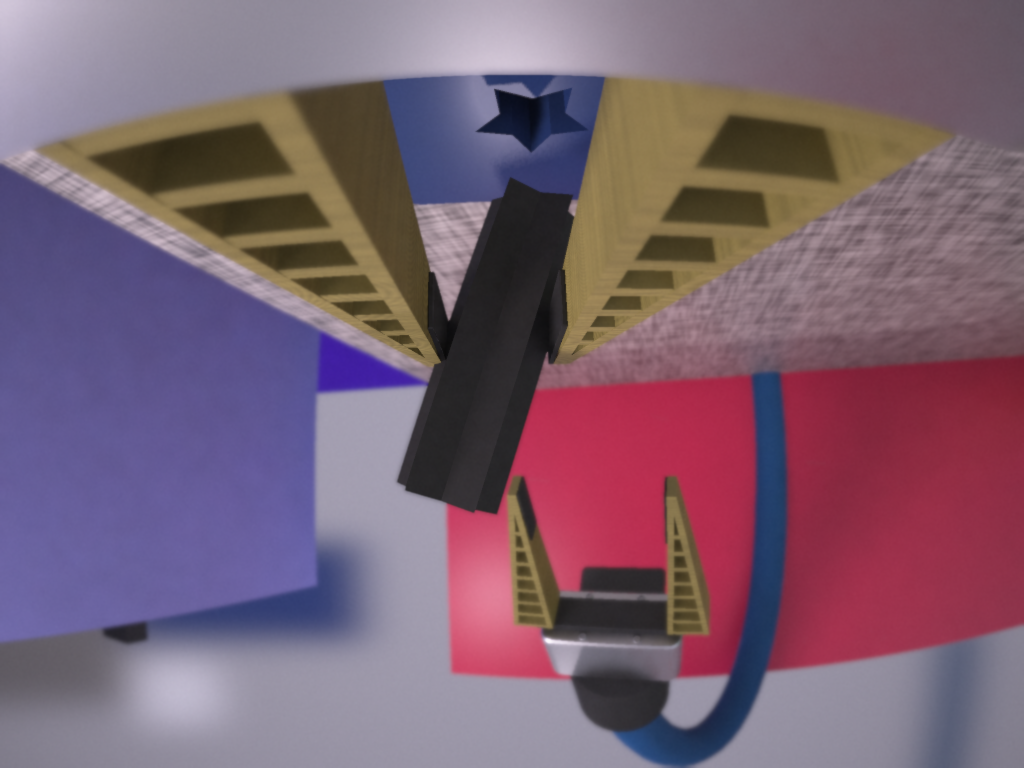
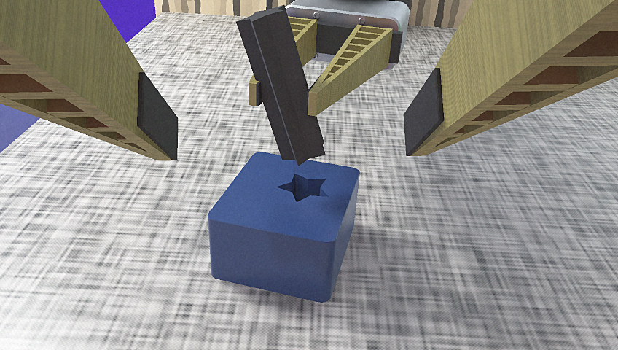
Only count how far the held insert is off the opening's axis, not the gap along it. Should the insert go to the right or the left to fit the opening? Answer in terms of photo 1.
It should go to the left.
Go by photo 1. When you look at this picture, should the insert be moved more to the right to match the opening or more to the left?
left
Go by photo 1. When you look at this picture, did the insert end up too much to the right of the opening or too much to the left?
right
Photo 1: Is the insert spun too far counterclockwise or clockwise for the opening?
Clockwise
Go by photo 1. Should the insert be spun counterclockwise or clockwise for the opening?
Counterclockwise
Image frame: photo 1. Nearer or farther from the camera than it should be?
farther
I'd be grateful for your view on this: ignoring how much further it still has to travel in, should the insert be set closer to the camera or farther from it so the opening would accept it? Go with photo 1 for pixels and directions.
closer
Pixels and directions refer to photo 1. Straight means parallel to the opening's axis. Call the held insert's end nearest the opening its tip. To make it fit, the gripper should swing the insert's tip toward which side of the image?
Left
